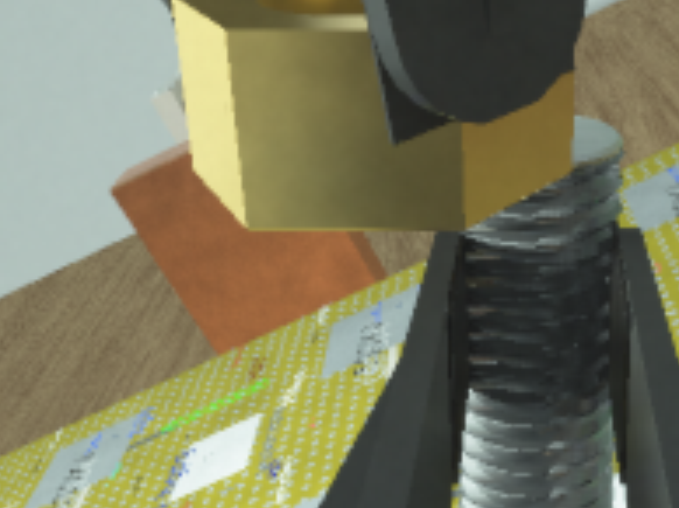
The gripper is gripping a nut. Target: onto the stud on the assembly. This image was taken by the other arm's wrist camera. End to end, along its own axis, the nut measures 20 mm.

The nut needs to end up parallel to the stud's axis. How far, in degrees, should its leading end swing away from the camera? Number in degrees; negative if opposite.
0

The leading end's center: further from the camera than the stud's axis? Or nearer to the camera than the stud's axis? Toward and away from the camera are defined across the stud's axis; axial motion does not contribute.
Nearer

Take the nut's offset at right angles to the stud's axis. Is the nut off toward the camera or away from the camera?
toward the camera
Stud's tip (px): (536, 134)
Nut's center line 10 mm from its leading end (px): (377, 88)
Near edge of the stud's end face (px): (541, 158)
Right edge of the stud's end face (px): (617, 132)
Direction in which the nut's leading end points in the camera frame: [0.00, 0.92, 0.40]
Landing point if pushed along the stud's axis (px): (383, 180)
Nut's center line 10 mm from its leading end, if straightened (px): (377, 88)
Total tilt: 0°
